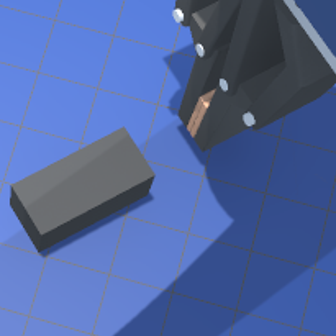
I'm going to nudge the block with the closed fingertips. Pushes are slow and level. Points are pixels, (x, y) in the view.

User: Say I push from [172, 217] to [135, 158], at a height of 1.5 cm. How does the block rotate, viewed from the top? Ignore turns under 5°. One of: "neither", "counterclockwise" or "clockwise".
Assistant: counterclockwise

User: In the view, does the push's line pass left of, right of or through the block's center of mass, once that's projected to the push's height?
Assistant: Right of it

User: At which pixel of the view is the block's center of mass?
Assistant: [80, 190]

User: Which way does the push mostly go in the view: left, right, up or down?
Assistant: up
